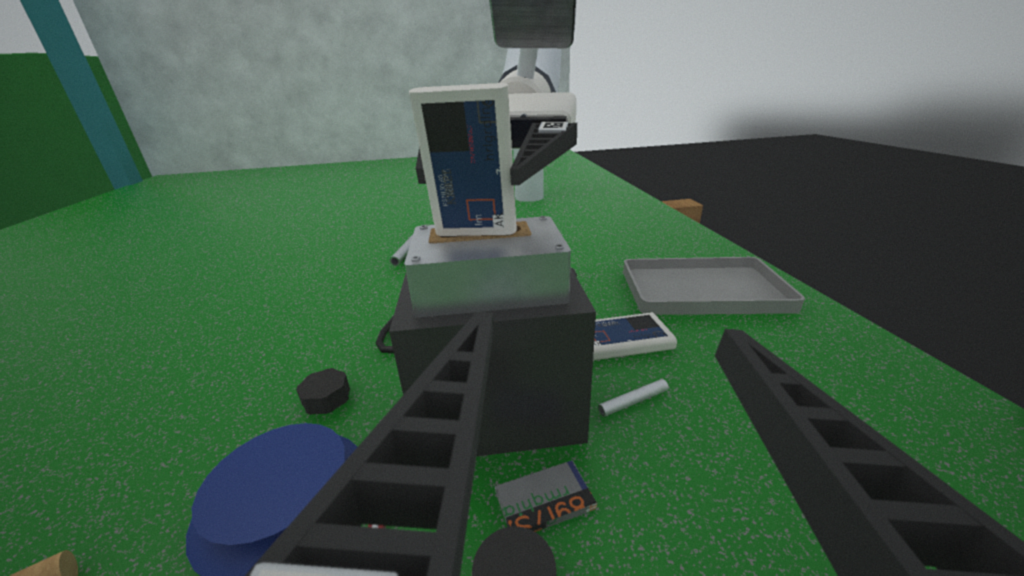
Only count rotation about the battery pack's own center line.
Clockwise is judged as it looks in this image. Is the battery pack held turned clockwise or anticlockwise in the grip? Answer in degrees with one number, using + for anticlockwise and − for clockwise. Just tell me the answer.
7.1

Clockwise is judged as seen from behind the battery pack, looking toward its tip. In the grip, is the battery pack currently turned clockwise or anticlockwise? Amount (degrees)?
7.1° anticlockwise
